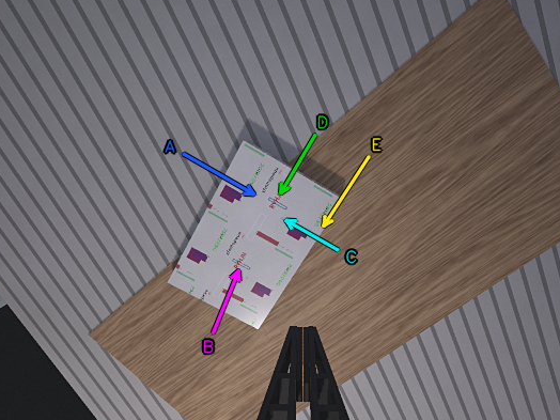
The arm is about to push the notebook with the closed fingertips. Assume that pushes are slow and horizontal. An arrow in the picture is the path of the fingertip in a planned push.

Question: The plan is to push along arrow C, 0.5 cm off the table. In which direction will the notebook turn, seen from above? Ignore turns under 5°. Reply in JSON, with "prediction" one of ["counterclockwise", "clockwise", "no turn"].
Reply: {"prediction": "counterclockwise"}
